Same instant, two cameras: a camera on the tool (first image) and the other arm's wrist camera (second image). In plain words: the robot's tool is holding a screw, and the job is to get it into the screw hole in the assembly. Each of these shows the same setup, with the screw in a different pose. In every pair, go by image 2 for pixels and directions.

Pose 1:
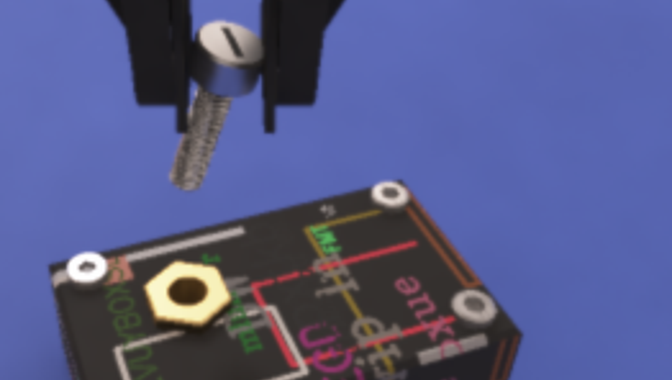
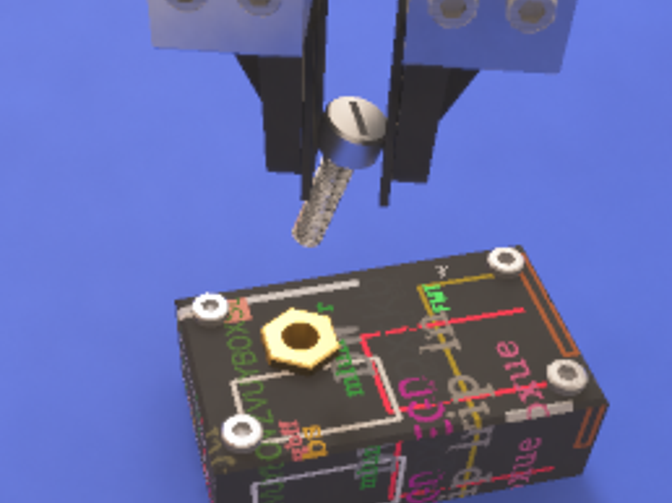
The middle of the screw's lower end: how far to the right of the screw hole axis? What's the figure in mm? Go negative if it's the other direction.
0
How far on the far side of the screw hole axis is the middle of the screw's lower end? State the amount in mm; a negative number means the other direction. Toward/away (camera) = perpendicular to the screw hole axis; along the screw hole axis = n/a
4
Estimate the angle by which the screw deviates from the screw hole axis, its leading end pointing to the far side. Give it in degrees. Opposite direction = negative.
4
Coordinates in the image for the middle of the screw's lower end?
[306, 235]

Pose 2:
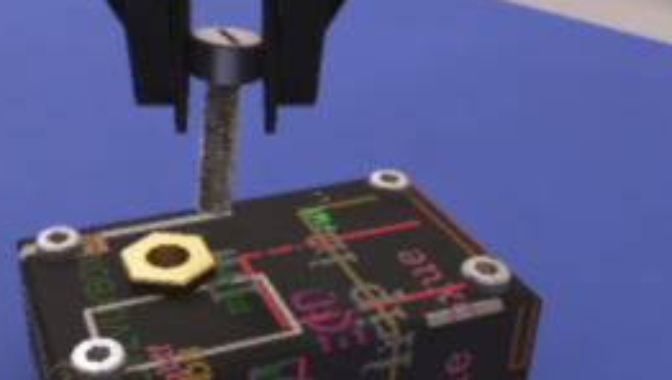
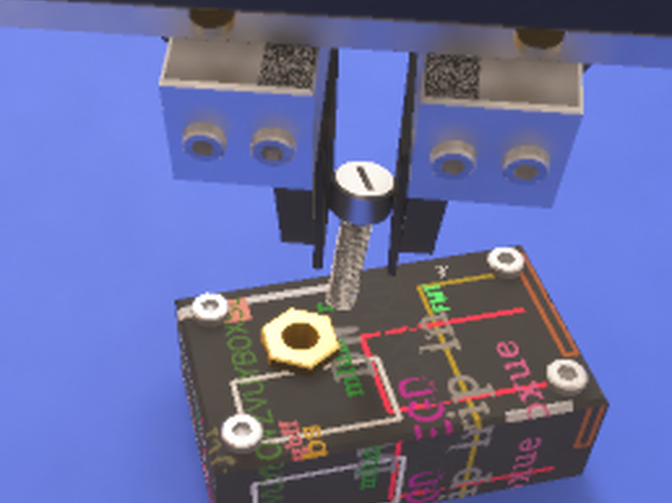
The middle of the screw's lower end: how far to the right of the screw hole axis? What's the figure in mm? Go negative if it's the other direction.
6
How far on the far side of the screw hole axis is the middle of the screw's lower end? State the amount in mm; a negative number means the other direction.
3
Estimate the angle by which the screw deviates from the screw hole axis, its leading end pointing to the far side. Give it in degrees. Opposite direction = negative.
-4
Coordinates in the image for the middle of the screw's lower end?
[340, 301]
